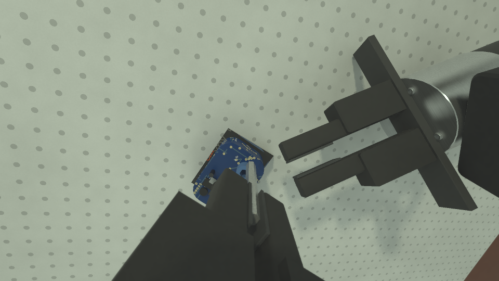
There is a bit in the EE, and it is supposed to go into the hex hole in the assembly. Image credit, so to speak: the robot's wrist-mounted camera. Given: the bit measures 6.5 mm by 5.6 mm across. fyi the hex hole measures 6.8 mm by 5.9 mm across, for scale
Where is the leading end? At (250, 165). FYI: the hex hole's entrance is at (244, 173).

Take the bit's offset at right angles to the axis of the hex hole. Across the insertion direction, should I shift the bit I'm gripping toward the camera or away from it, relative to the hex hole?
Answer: I should shift it away from the camera.
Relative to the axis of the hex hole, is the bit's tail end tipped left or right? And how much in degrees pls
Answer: 0.0 degrees
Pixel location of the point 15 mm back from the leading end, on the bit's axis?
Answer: (251, 173)
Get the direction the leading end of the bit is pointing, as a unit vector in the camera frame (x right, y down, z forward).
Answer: [0.00, -0.21, 0.98]
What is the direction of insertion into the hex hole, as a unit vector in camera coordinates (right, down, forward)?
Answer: [0.00, -0.21, 0.98]
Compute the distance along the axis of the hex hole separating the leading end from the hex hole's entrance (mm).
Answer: 3.4
